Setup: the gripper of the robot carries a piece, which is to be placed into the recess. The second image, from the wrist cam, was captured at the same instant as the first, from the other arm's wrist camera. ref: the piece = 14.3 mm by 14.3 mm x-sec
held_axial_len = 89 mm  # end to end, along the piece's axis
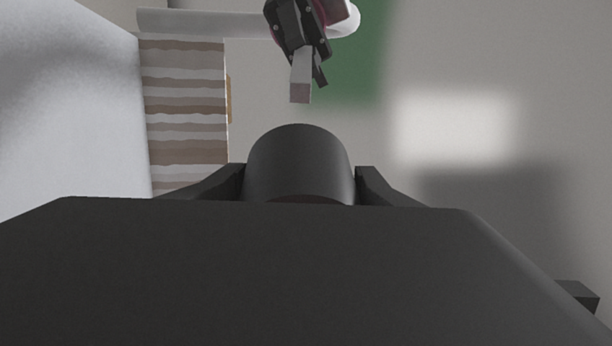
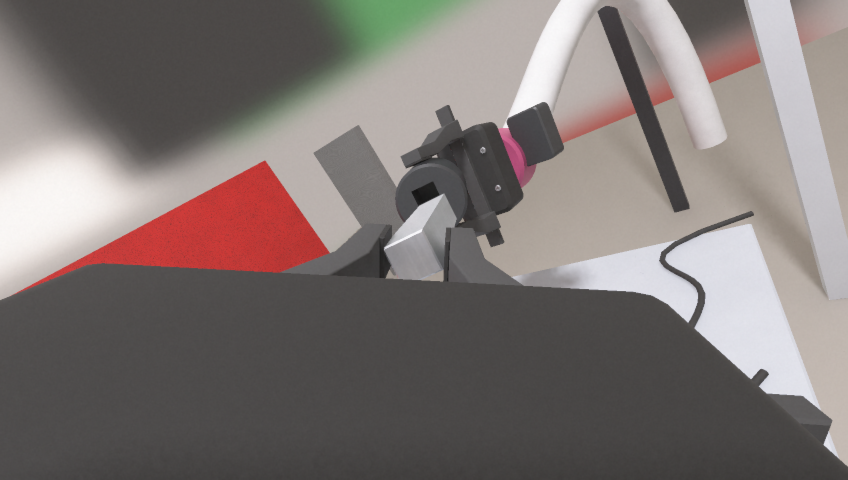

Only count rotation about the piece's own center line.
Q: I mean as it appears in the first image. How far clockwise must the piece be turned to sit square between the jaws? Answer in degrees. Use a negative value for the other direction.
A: -29
